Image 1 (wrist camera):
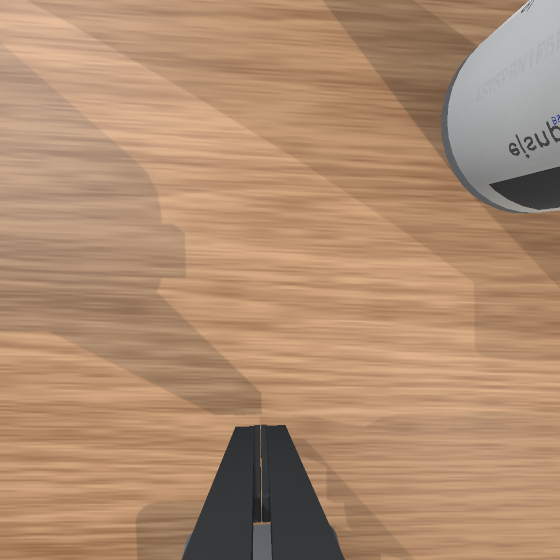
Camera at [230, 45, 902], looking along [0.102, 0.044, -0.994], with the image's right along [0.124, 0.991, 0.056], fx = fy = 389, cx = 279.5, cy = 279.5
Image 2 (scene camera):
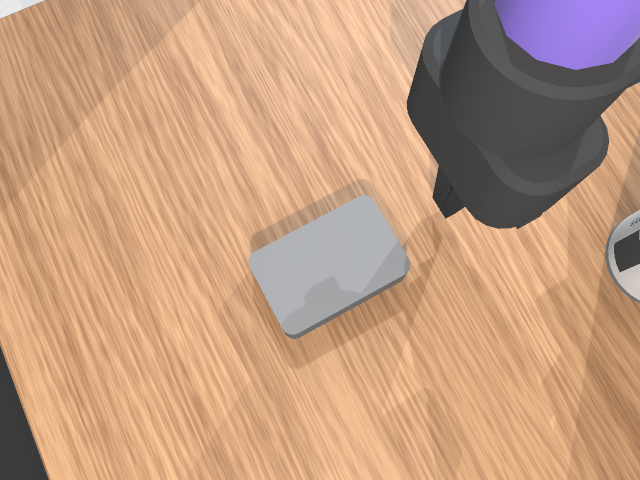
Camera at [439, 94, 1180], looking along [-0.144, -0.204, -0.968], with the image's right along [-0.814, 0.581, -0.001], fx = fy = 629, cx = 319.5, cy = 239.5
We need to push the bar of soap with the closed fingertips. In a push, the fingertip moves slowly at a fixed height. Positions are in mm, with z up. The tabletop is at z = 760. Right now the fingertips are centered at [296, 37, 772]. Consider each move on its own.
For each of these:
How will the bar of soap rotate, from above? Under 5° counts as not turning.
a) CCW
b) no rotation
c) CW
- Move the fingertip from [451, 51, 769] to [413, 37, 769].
b
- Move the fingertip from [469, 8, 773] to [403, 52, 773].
a
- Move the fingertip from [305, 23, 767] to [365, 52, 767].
c
